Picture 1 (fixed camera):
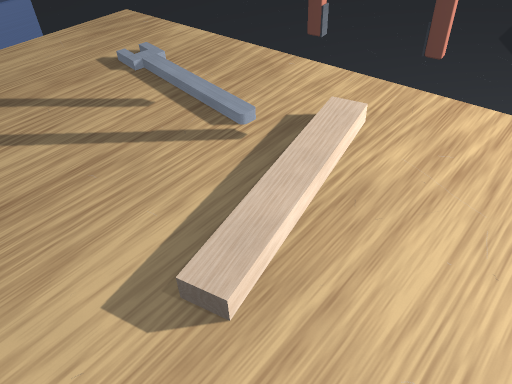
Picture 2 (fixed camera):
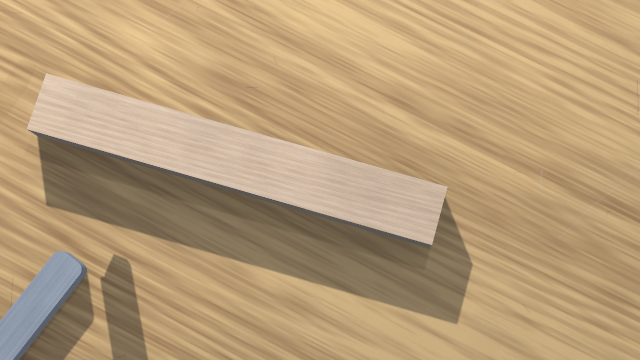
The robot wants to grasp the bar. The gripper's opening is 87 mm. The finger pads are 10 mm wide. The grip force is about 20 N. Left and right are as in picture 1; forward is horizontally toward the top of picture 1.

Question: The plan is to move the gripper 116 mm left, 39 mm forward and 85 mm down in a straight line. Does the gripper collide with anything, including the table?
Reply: Yes
